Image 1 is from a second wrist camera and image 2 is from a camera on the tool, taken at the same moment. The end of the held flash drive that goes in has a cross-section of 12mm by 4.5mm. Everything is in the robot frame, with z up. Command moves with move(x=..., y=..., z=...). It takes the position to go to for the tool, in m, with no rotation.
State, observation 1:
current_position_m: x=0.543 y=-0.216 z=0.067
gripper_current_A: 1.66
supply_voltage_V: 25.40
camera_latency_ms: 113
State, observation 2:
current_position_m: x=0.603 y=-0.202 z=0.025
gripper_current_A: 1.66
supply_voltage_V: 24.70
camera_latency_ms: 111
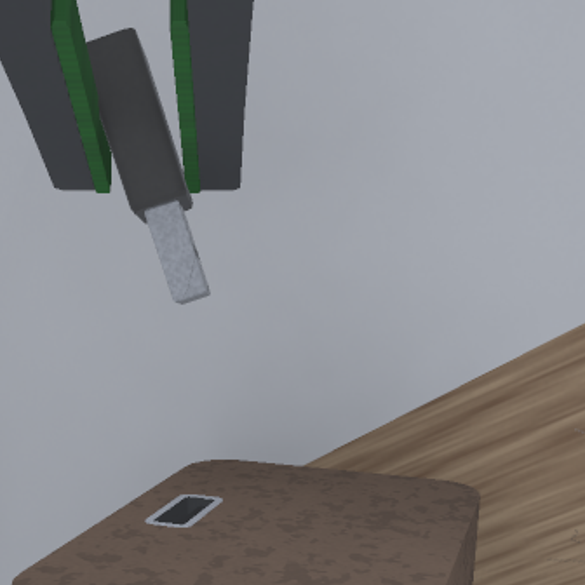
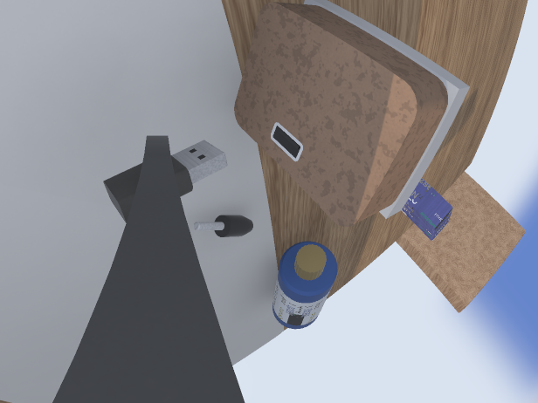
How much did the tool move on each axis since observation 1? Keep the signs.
x=0.060 y=0.014 z=-0.042
